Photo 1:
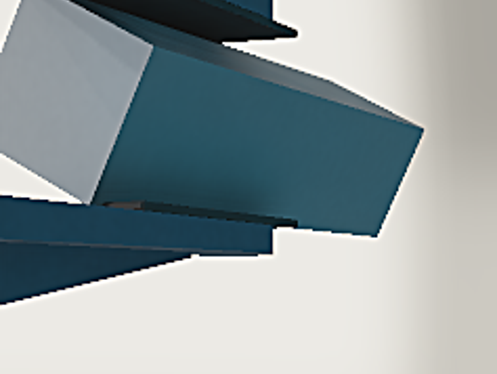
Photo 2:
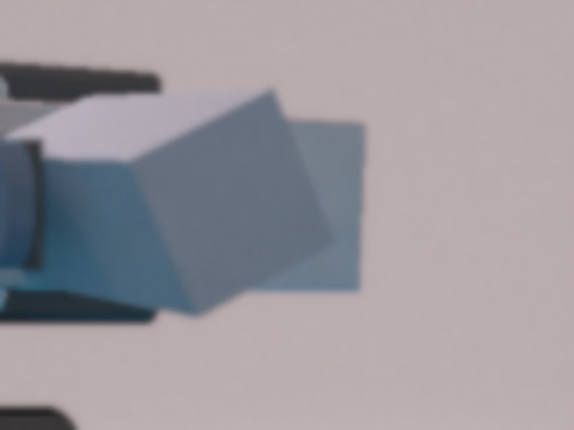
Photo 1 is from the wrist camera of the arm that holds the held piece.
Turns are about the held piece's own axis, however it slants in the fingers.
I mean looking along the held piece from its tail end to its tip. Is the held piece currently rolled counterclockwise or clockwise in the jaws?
Clockwise
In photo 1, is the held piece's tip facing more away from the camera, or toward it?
Away
